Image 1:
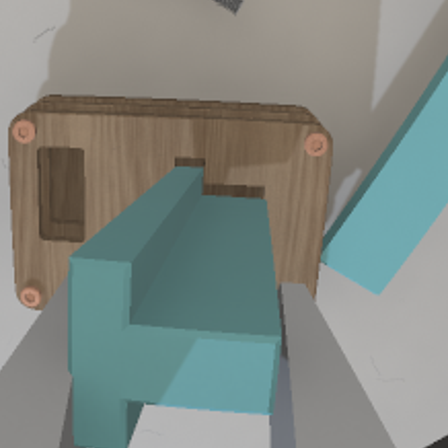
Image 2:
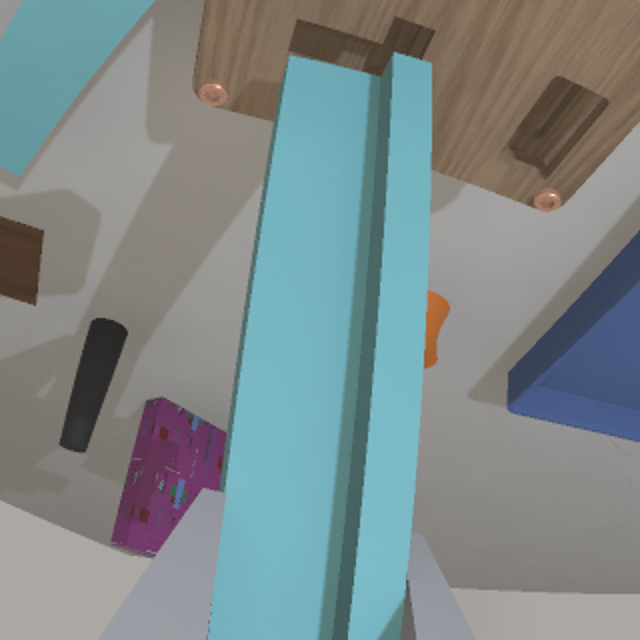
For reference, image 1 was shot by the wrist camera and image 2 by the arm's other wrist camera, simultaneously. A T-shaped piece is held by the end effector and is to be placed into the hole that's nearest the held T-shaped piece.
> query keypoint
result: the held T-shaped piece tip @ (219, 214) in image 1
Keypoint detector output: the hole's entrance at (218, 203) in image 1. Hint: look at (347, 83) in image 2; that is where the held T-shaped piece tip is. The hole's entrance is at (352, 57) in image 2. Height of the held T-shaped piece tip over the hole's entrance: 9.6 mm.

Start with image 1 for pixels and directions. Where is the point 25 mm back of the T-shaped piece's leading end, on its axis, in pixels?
(214, 231)

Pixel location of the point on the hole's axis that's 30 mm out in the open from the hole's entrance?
(221, 241)

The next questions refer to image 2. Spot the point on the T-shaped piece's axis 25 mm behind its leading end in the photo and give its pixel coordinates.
(337, 184)

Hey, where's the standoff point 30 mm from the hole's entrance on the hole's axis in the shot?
(334, 150)

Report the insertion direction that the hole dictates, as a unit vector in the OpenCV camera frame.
[0.16, -0.91, 0.37]

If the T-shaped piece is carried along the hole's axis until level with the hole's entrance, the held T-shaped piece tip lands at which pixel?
(352, 57)

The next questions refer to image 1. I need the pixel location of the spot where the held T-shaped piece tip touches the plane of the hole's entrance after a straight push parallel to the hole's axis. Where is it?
(218, 203)

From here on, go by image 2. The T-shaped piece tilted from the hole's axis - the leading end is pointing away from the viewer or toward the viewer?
Toward

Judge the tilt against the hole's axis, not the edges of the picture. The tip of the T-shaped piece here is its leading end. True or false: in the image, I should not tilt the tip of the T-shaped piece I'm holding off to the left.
True

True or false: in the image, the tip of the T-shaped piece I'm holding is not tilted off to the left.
False

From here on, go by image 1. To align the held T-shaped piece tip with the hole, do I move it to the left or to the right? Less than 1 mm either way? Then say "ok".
ok
